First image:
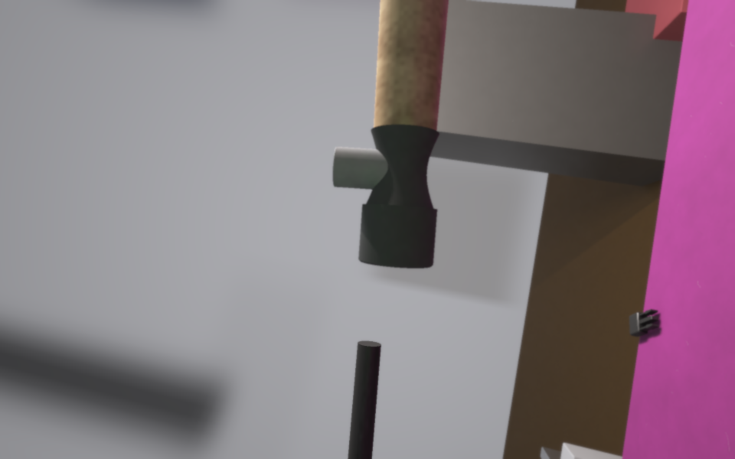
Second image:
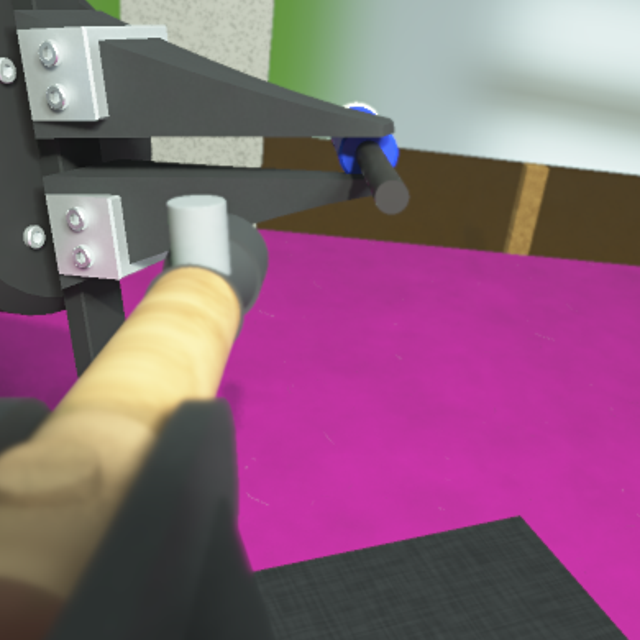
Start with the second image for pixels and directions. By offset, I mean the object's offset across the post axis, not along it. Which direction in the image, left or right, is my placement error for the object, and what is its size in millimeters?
Left, 24.5 mm

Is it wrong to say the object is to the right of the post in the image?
Yes

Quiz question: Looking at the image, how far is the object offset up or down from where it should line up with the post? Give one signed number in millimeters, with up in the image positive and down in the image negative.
-3.1 mm

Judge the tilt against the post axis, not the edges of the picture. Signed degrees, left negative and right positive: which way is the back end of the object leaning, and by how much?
-5°

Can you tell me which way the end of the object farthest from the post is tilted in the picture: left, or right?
Left
